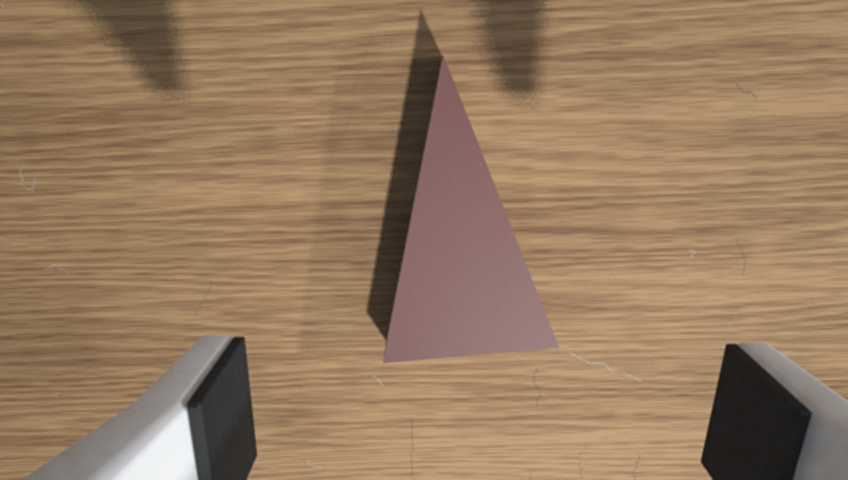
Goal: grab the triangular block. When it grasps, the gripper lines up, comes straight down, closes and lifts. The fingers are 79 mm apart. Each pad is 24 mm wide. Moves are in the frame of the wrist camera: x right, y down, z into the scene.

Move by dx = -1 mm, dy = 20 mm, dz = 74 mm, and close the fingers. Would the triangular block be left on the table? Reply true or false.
true

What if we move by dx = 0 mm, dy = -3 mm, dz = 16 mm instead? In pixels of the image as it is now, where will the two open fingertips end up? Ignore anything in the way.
[278, 358] and [668, 364]

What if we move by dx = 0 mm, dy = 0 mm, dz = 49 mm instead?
[311, 342] and [610, 346]
